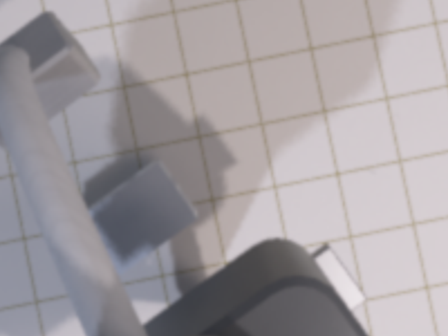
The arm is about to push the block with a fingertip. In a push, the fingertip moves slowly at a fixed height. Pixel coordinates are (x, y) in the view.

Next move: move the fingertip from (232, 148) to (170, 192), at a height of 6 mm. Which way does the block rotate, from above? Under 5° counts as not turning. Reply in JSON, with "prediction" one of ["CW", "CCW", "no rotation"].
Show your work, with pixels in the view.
In the view, it goes mostly left.
The center of mass is at (137, 216).
The push's line passes through the center of mass.
Pushing left, through the center of mass, slides it with almost no turn.
Answer: {"prediction": "no rotation"}
